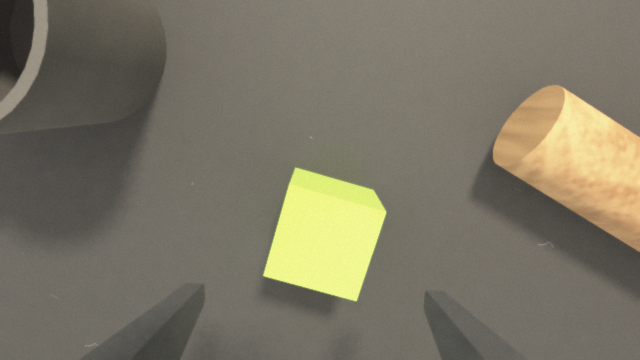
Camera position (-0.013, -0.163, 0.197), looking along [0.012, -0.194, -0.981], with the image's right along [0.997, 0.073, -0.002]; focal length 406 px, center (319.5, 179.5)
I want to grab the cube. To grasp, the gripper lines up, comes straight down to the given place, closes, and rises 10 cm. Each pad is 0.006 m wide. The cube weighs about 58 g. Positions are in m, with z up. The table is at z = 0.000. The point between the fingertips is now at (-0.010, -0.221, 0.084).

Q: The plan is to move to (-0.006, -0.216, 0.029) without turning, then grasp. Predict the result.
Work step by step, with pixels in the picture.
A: Open fingertips: (250, 223) and (403, 227)
Their height above the table: 0.029 m
Way in: clear.
The fingers overlap it by 0.011 m from their tips.
Width at the pads: 0.043 m
Once gripped, the pads press on it about 15° from head-on.
Weight: about 58 g
Center of mass: (323, 228), 0.005 m horizontally from the middle of where it's gripped
The pads can hold that.
Answer: It's held firmly, and lifts cleanly.
